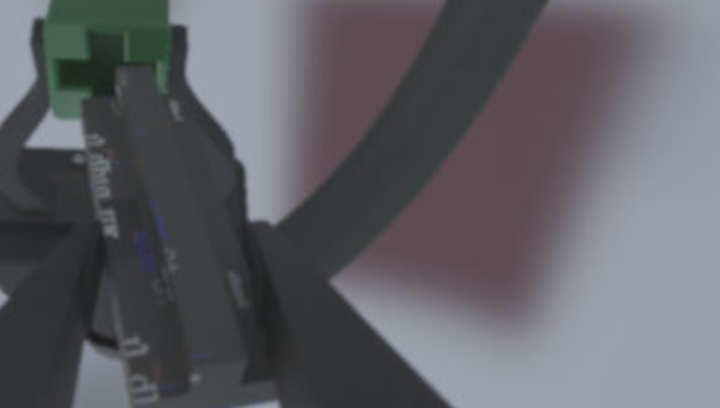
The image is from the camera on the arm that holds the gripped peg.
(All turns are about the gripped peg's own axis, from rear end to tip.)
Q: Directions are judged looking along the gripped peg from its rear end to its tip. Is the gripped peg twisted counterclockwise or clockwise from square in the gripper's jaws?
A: clockwise
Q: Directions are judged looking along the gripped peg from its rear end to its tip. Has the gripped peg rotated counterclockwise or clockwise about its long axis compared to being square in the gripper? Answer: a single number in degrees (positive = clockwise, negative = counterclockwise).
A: 5.3
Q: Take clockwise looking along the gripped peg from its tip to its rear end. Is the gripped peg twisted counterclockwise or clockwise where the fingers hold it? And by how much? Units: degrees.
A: counterclockwise, 5.3°
